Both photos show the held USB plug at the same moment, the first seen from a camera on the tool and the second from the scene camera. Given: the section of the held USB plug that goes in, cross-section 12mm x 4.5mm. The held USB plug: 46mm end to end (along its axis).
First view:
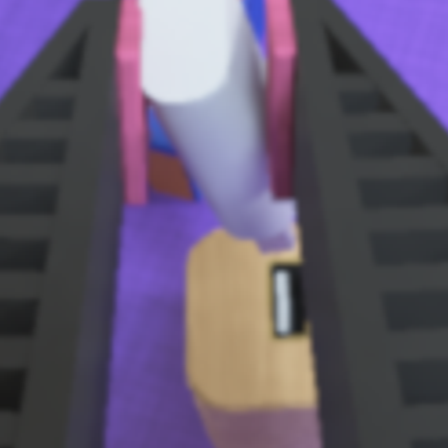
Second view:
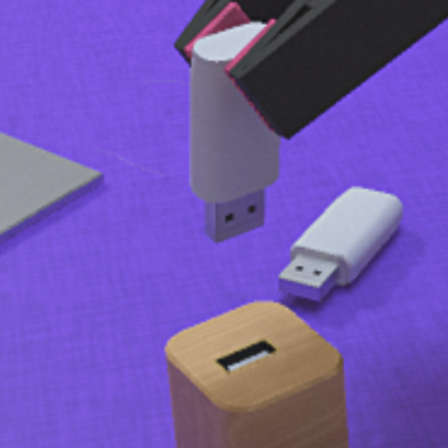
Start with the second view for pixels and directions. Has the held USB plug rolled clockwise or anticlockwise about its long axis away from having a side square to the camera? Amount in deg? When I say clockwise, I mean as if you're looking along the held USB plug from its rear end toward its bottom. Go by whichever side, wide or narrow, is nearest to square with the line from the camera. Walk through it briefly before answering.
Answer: Across its bottom, its midline runs from [209, 238] to [259, 220]
Square to the camera, that would run from [205, 228] to [263, 230]
So it's rolled about 32° anticlockwise
=> anticlockwise, 32 degrees
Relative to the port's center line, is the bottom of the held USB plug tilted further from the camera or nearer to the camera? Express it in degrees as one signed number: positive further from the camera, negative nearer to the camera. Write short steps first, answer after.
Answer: If it were straight, the held USB plug would be seen about 59° from end-on
It's seen about 51° from end-on
Its rear end leans 59 - 51 = 8° nearer to the camera, so its bottom points further from the camera
=> +8
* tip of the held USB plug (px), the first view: [276, 212]
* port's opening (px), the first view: [288, 299]
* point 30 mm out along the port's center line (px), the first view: [278, 217]
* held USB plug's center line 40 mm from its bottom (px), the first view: [197, 55]
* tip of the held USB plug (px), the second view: [234, 229]
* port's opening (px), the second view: [246, 355]
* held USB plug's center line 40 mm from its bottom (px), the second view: [236, 66]
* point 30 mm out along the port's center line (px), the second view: [235, 233]
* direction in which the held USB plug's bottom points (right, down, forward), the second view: [0.01, 0.88, 0.48]
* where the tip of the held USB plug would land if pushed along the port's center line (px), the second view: [245, 356]
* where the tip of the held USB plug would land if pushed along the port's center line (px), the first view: [286, 298]
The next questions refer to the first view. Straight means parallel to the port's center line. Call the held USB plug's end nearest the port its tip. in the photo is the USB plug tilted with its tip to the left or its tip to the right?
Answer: right
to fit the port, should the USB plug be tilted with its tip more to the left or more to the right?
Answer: left
